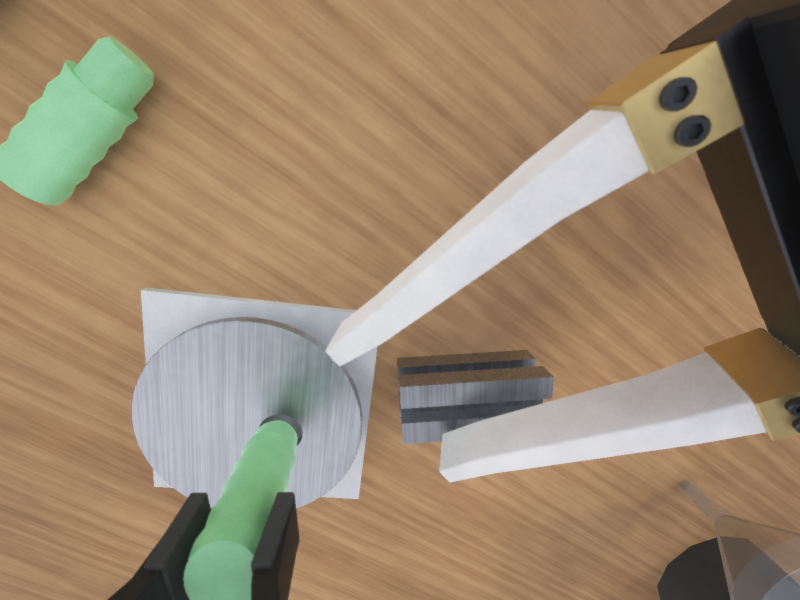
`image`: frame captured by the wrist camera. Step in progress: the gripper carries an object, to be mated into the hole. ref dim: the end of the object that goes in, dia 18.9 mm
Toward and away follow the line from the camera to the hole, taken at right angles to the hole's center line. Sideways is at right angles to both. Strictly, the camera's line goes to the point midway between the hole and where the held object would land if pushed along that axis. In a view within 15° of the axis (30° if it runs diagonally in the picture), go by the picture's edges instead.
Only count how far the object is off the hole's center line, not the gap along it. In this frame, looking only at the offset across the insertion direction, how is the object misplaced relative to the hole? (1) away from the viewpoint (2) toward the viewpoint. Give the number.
2
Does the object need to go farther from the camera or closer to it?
Farther from the camera, by 3 mm.
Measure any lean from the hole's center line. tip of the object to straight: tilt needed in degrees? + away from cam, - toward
-5.9°
